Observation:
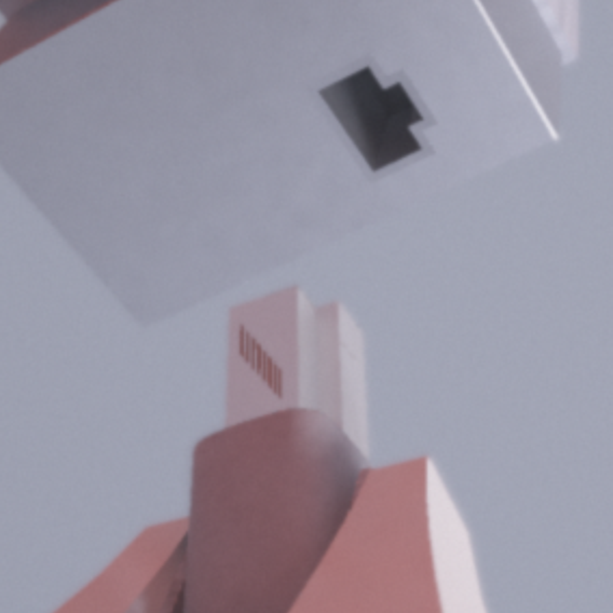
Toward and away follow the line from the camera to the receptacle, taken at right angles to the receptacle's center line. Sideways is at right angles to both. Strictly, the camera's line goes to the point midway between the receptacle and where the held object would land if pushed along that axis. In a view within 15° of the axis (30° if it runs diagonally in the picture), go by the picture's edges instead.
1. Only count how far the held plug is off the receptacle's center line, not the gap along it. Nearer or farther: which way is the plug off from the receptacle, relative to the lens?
Nearer
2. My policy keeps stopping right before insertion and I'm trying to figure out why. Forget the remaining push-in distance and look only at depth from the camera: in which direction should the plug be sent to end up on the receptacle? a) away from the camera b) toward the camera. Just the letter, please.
a
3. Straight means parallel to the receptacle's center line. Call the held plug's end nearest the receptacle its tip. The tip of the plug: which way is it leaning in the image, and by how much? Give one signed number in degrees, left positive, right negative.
13°
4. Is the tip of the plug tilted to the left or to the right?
The tip is tilted to the left.
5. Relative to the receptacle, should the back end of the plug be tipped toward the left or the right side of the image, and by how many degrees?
Toward the left side, 13 degrees
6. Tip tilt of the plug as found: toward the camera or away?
As found, the tip is tilted 10° toward the camera.
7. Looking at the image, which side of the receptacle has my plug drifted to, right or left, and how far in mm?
Left, 1.1 mm
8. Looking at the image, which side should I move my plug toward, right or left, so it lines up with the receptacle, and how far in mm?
Right, 1.1 mm
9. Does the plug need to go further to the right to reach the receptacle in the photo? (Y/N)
Y
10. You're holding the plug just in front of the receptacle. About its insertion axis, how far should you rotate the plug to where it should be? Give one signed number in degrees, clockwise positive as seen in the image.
-8°
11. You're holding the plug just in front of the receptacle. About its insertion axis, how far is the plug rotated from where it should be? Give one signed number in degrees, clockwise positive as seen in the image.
+8°
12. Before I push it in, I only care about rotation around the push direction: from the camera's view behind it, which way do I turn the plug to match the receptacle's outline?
Counterclockwise
